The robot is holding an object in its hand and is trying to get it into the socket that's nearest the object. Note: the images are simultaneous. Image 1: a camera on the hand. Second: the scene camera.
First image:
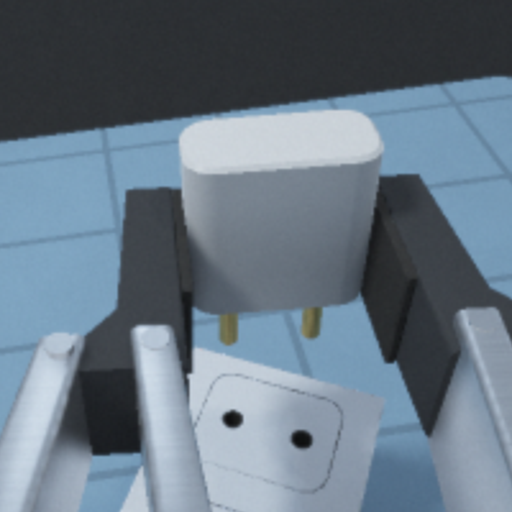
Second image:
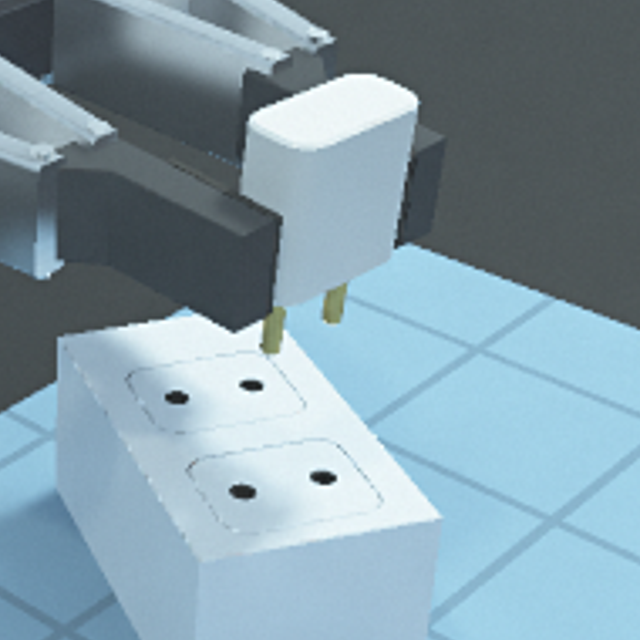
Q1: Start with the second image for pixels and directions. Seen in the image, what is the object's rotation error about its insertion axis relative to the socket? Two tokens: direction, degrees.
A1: anticlockwise 24
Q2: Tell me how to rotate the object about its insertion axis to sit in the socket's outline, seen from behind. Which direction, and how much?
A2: Clockwise, 24 degrees
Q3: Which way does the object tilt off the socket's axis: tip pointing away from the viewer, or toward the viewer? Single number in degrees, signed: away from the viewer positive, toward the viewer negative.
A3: +2
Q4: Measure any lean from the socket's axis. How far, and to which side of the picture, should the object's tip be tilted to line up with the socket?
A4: 3° to the right
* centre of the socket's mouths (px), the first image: (266, 429)
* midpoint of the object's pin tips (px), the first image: (269, 336)
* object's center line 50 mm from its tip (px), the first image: (278, 153)
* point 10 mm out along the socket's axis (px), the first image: (268, 407)
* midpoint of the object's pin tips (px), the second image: (301, 335)
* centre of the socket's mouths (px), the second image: (283, 484)
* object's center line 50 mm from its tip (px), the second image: (332, 123)
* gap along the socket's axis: 38.3 mm
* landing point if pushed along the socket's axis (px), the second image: (288, 484)
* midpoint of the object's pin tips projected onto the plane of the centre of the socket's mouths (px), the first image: (262, 427)
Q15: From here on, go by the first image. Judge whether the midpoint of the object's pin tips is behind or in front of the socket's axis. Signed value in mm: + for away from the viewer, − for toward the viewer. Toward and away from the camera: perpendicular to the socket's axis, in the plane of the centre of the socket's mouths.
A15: +0.3
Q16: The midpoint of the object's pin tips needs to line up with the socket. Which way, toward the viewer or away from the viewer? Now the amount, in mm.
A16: toward, 0.3 mm
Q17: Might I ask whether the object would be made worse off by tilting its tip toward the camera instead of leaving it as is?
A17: Yes
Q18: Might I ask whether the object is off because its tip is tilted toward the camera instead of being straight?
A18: Yes
